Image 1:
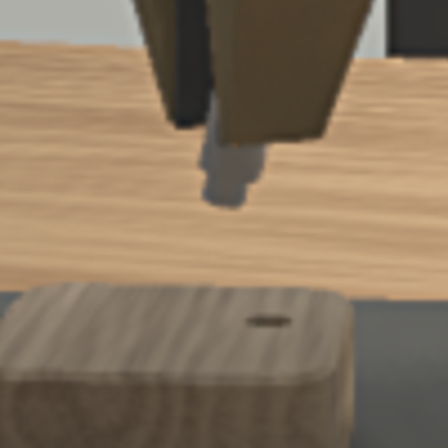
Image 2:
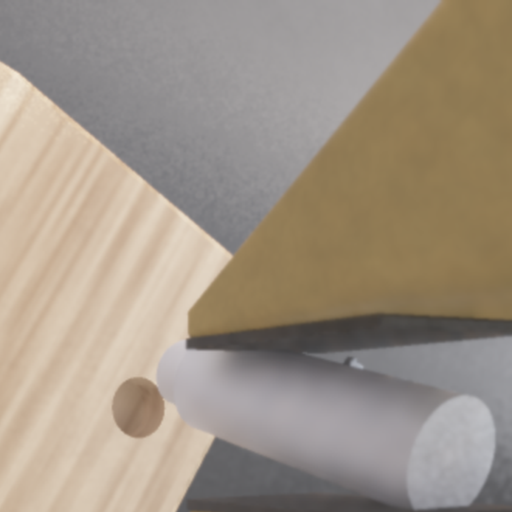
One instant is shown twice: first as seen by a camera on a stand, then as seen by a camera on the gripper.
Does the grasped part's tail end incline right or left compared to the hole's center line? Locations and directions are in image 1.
right
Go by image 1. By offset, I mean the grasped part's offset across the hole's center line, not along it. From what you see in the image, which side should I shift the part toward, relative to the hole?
The right
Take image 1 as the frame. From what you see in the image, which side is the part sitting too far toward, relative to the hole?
The left
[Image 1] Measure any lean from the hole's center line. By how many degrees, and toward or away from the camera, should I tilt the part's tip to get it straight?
10.0 degrees, toward the camera.
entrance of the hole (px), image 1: (268, 321)
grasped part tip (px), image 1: (222, 200)
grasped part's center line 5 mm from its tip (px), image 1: (229, 173)
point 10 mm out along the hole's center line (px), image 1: (268, 262)
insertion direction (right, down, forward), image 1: [0.00, 0.99, 0.17]
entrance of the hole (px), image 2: (138, 407)
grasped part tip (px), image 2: (181, 371)
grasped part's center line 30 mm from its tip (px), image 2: (388, 439)
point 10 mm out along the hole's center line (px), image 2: (180, 406)
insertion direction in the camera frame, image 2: [-0.45, -0.01, 0.89]
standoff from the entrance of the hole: 20.6 mm
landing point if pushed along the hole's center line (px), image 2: (93, 379)
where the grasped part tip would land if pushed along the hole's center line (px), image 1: (223, 320)
